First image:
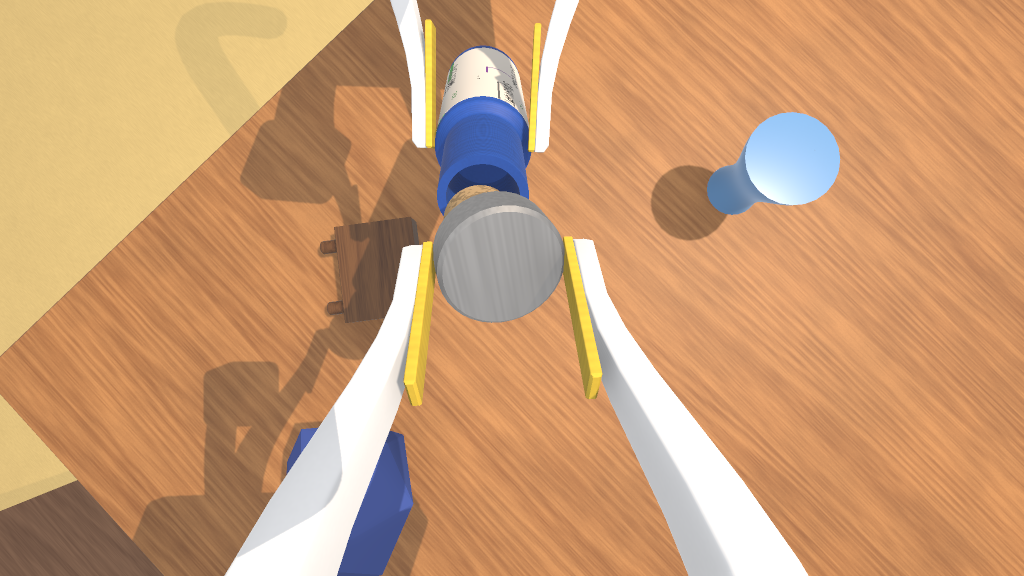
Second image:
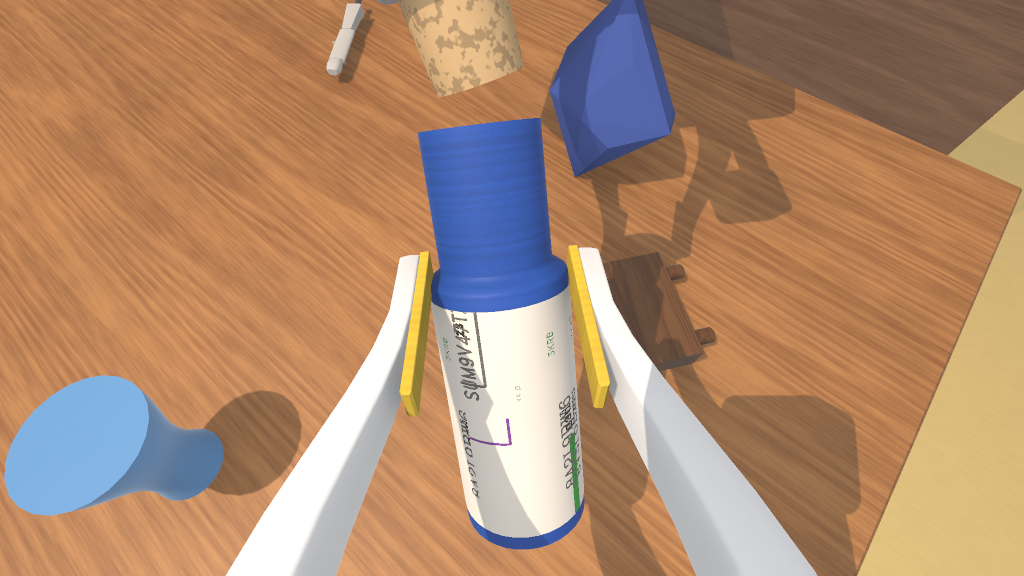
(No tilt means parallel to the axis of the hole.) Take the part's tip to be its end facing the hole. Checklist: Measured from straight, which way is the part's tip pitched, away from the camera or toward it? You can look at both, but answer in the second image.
The tip is pitched 10.2° away from the camera.
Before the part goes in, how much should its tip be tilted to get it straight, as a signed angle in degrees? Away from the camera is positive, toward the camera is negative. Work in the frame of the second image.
-10.2°
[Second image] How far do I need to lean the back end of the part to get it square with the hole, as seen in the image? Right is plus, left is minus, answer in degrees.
11.7°
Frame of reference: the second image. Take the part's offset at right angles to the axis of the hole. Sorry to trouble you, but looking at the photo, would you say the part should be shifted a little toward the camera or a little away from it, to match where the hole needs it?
toward
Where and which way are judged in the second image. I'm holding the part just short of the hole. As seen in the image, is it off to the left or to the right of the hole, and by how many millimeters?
To the right, 1.3 mm
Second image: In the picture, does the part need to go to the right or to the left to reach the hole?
It needs to go to the left.
